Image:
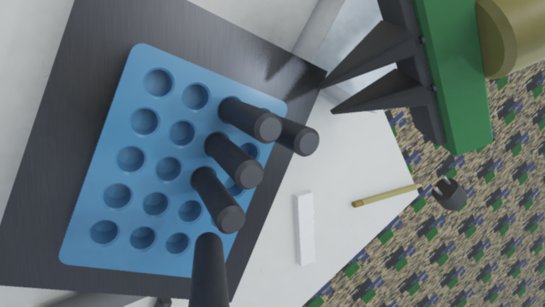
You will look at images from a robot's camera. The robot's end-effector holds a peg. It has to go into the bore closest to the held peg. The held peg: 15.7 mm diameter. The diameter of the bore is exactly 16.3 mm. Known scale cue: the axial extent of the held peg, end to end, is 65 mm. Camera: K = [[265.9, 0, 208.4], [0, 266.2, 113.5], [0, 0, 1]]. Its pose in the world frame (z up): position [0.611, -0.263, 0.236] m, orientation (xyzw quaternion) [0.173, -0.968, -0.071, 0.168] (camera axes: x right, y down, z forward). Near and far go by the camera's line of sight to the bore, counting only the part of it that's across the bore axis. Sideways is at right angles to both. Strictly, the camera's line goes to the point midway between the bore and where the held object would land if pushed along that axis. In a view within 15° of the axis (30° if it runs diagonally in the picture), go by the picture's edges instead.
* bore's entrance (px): (190, 212)
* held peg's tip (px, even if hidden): (208, 244)
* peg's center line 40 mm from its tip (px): (208, 292)
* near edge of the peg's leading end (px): (205, 234)
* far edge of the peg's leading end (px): (212, 254)
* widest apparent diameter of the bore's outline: 25 px
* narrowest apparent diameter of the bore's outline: 20 px
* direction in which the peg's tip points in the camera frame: [0.00, 0.00, 1.00]
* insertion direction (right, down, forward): [-0.30, -0.20, 0.93]
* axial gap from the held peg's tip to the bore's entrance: 34 mm
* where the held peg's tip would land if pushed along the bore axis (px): (193, 211)
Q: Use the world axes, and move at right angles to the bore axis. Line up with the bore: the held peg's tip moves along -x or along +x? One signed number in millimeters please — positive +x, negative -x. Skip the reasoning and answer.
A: 2
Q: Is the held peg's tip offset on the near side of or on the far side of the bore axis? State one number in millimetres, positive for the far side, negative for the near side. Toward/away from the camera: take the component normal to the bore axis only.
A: 1
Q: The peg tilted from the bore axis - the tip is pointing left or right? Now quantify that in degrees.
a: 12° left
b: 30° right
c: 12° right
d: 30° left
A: c
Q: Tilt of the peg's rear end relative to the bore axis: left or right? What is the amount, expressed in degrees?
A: left, 12°
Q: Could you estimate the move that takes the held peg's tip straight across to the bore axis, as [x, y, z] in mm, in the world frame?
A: [2.1, 0.8, 0.0]
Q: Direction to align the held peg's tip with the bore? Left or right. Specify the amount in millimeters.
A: left, 2 mm
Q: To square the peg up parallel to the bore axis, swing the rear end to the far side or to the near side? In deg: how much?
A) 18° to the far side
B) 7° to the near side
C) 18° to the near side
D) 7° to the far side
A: A
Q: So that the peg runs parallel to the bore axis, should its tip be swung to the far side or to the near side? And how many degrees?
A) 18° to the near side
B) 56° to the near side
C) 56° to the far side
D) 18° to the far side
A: A
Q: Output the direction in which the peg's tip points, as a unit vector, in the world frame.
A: [-0.35, 0.08, -0.93]
